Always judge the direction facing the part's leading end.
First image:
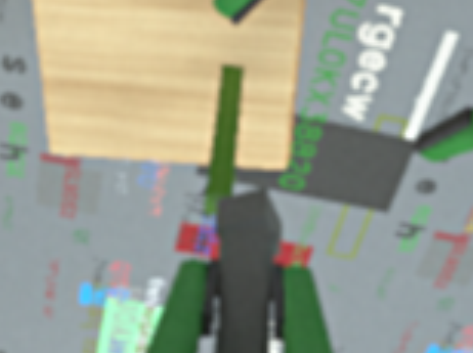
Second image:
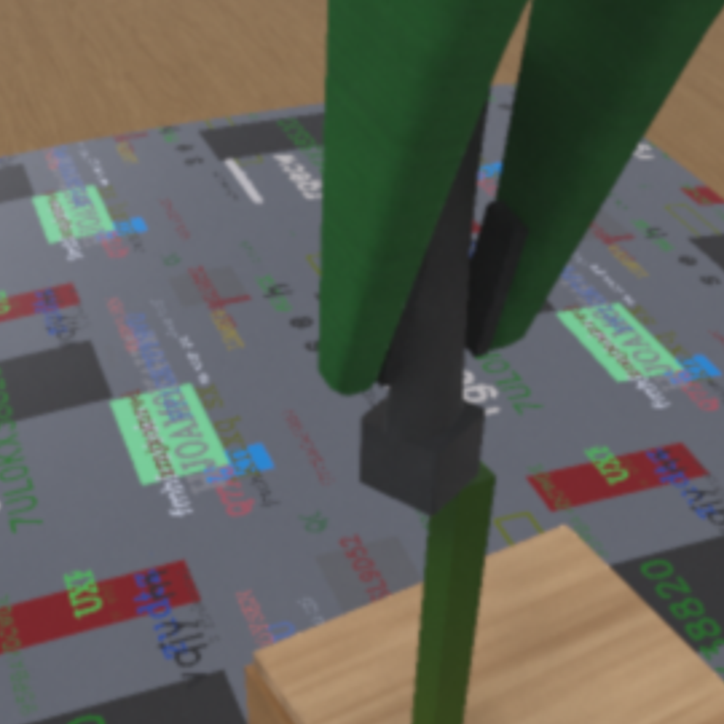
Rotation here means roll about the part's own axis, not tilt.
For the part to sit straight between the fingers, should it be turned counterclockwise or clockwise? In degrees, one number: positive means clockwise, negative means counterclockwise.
-23
